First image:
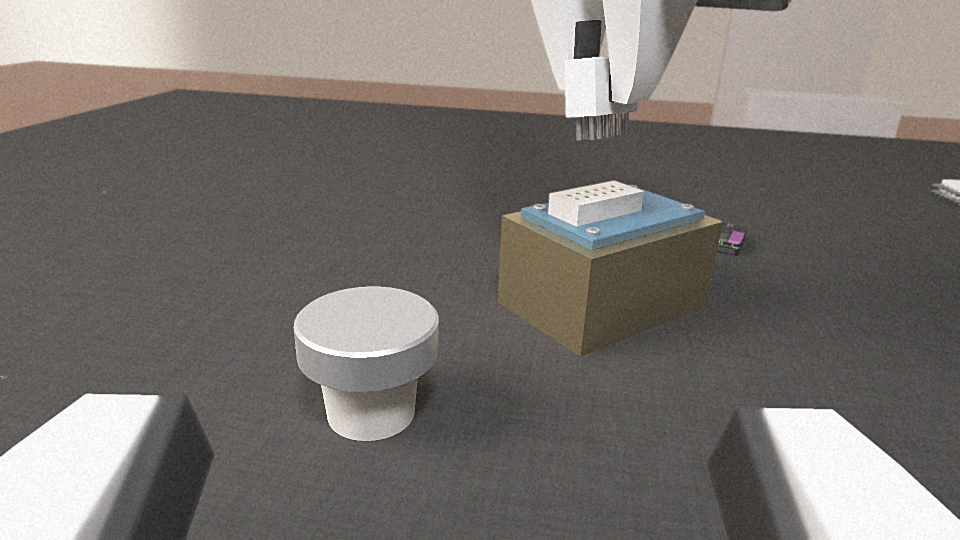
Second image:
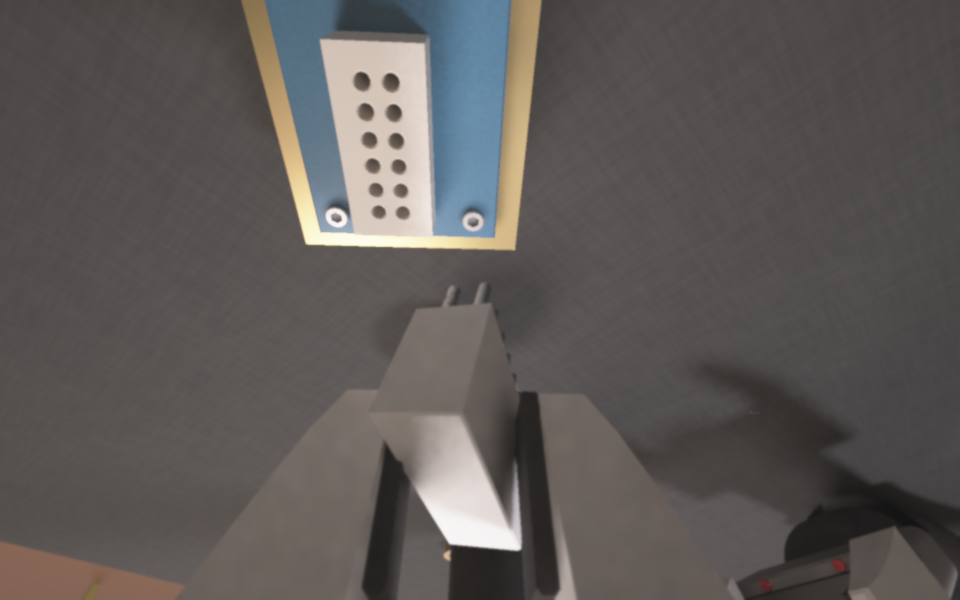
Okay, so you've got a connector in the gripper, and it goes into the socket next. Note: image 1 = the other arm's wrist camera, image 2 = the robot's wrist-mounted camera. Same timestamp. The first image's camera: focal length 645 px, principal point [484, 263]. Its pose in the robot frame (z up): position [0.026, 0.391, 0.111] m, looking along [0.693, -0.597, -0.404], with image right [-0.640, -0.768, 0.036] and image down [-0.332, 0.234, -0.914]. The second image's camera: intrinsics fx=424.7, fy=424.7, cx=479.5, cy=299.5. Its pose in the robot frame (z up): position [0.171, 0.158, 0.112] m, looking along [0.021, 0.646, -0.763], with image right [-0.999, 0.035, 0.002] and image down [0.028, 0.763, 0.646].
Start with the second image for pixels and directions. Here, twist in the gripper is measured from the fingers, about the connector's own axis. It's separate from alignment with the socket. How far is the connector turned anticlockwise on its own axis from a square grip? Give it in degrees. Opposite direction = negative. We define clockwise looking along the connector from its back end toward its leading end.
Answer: 16.5
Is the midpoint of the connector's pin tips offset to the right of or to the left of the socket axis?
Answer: Right
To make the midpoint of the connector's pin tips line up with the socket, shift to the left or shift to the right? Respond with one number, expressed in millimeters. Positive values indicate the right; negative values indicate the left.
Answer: -23.9
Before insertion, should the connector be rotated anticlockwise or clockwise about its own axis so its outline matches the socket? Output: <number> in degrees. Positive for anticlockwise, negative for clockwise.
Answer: -16.6
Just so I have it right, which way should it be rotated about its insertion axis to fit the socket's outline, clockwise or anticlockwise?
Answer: Clockwise
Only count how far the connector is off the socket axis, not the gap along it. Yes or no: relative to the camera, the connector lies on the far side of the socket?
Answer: Yes
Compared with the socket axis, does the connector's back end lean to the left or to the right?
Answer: Left
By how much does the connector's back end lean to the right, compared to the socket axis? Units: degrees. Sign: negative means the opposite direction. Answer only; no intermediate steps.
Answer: -10.9
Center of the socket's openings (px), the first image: [597, 192]
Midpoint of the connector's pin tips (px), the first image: [603, 136]
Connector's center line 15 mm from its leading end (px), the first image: [602, 93]
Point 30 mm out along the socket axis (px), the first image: [605, 119]
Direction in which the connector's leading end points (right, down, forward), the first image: [0.06, 0.97, 0.25]
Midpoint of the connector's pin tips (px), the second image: [488, 347]
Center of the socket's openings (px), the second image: [384, 153]
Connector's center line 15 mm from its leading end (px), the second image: [471, 418]
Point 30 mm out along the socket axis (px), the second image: [348, 235]
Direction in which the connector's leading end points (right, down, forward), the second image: [0.19, -0.62, 0.76]
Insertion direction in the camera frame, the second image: [0.00, -0.65, 0.76]
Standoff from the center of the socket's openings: 29.7 mm
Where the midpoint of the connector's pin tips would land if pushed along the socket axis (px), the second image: [486, 251]
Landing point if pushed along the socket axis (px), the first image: [594, 216]
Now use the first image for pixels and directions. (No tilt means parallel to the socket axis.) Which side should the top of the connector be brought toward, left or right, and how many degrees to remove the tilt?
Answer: Right, 7.2°
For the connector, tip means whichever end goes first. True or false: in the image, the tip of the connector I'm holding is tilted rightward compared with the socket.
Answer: True
